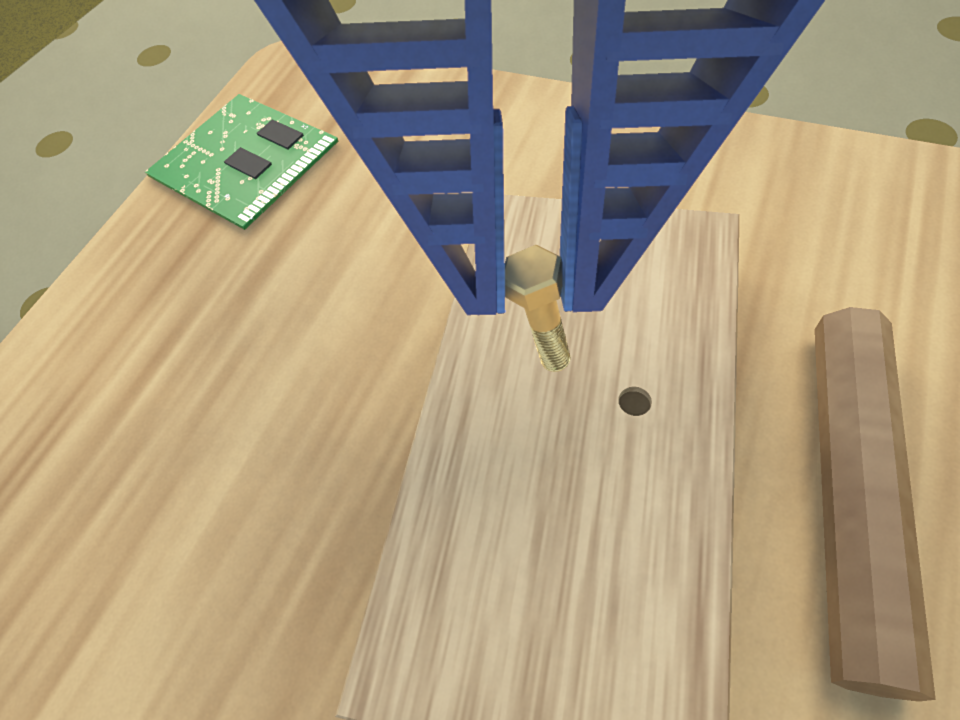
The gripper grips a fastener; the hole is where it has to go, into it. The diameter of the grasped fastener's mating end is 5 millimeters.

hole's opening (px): x=635, y=401
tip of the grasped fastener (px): x=555, y=359
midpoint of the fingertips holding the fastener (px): x=532, y=300
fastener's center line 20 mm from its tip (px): x=534, y=284
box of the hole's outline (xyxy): [618, 386, 651, 416]
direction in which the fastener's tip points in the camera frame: [0.25, 0.54, 0.80]
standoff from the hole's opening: 24 mm
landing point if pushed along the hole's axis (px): x=555, y=420
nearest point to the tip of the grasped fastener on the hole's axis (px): x=650, y=336

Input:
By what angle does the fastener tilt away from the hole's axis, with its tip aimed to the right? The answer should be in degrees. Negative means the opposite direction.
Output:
8.8

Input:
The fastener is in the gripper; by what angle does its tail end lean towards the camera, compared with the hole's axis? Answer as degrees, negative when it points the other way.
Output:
-1.2

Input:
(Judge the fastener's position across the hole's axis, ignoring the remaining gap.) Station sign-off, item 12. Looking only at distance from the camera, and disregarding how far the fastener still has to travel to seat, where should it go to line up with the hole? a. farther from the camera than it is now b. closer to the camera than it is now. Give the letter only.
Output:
a

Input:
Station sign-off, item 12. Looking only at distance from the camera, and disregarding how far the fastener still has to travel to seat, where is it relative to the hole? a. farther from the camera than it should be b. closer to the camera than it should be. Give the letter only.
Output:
b
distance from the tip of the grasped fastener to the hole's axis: 16 mm
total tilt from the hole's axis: 8.9 deg
